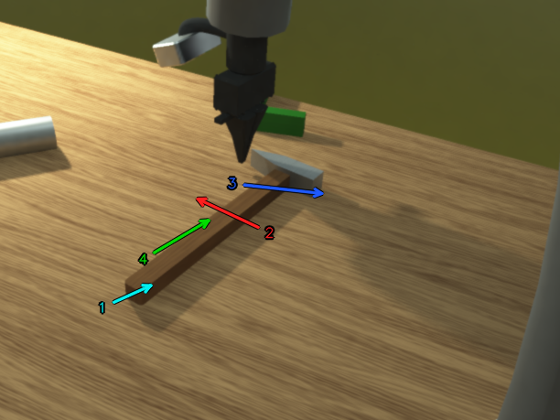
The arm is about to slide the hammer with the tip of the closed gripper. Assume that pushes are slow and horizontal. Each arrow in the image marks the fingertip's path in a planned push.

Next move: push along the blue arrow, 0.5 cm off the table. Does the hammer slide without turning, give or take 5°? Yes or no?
No
